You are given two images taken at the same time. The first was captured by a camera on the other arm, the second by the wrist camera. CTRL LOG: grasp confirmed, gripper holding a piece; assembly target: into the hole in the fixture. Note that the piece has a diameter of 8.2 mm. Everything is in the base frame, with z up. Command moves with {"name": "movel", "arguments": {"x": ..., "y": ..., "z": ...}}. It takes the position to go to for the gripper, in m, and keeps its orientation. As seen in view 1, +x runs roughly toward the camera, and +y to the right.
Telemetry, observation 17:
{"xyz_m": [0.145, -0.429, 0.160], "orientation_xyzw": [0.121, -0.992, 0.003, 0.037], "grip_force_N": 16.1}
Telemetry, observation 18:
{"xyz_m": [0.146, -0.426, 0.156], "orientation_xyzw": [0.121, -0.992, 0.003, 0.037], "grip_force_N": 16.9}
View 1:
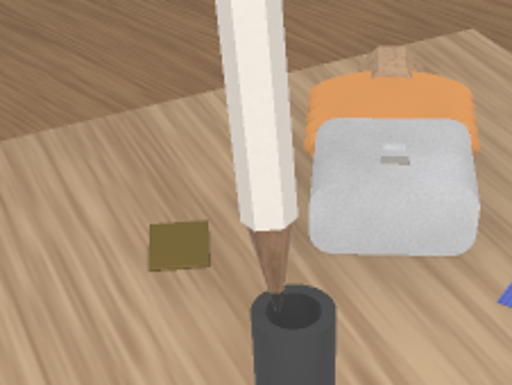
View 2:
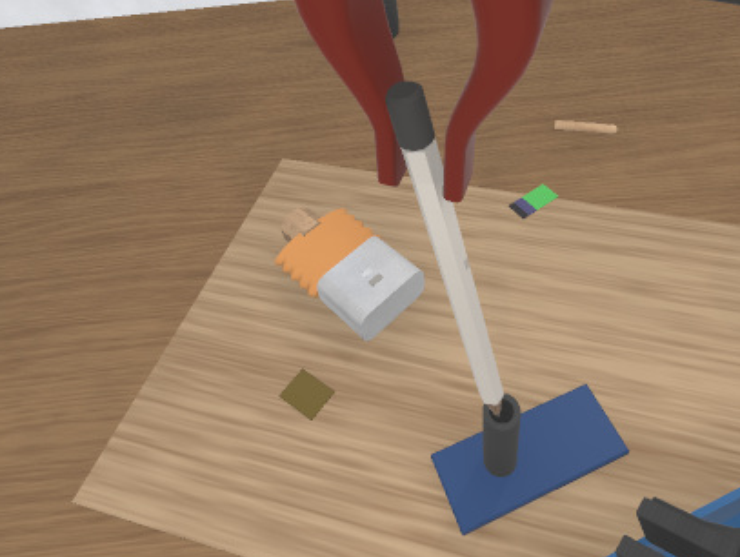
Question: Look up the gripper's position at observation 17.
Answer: [0.145, -0.429, 0.160]
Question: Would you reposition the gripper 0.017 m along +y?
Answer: {"name": "movel", "arguments": {"x": 0.146, "y": -0.409, "z": 0.156}}
